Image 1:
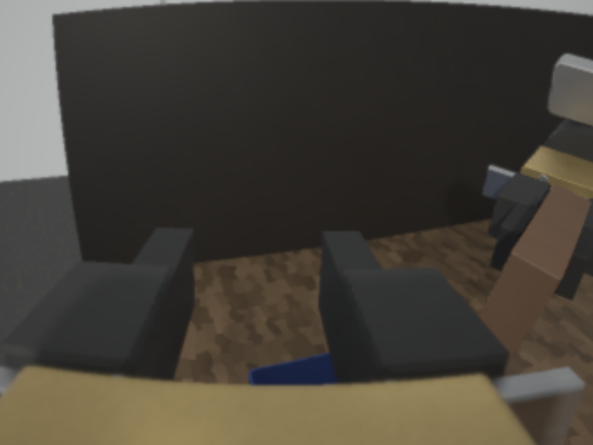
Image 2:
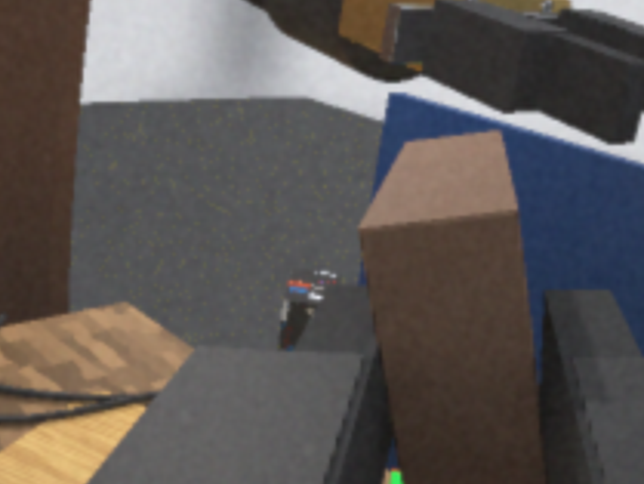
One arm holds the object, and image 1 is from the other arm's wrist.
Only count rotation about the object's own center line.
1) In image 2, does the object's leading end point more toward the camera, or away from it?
Away
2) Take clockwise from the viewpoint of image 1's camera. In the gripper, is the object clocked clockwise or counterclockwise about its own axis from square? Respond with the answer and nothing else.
Clockwise
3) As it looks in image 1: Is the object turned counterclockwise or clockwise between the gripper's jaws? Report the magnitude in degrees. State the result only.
Clockwise, 8°
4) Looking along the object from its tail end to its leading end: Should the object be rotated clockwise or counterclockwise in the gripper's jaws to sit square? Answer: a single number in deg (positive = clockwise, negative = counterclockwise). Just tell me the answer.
8
